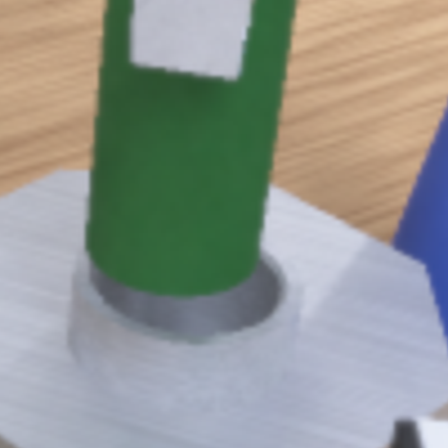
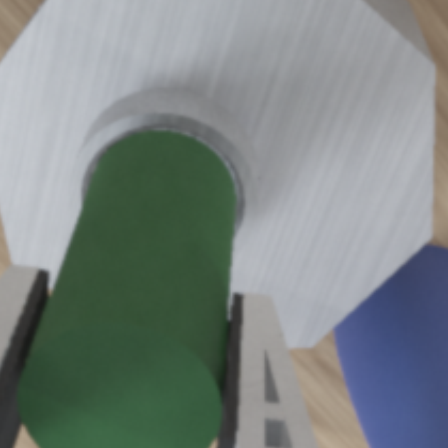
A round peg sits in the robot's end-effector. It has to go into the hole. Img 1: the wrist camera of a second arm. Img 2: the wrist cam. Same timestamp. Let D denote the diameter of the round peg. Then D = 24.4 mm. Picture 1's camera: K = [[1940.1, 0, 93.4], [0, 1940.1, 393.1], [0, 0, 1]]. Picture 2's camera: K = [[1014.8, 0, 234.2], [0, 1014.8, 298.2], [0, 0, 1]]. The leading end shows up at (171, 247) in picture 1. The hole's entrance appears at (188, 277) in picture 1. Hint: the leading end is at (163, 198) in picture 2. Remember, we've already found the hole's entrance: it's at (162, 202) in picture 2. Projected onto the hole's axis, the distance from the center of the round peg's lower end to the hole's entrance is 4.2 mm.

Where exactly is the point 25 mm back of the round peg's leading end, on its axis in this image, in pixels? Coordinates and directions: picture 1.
(190, 88)

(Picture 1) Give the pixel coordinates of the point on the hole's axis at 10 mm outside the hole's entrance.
(196, 216)

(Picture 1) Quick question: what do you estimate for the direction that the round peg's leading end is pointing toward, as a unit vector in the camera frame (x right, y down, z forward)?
[-0.07, 0.80, 0.60]

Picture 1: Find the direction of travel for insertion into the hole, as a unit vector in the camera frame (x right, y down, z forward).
[-0.07, 0.80, 0.60]

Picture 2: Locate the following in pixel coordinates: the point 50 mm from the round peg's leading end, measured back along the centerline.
(126, 376)

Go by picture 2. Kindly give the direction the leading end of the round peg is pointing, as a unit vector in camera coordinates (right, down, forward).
[0.03, -0.53, 0.85]

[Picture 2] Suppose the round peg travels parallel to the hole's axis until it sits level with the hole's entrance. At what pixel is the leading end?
(165, 187)

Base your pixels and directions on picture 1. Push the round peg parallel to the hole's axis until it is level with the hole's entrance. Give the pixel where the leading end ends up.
(168, 273)

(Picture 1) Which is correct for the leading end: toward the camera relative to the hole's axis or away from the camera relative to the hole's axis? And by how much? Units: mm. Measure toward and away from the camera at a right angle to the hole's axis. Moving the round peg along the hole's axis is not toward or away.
away, 0.4 mm

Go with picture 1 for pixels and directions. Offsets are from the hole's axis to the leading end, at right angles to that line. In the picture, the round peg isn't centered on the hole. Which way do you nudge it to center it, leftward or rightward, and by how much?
Rightward, 2.8 mm

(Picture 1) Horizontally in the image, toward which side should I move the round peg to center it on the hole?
The right.

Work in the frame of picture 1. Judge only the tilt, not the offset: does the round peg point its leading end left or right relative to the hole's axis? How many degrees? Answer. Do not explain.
0.0 degrees

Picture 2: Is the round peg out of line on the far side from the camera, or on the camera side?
On the camera side, 2.9 mm.

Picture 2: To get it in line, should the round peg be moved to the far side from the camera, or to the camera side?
To the far side from the camera, 2.9 mm.
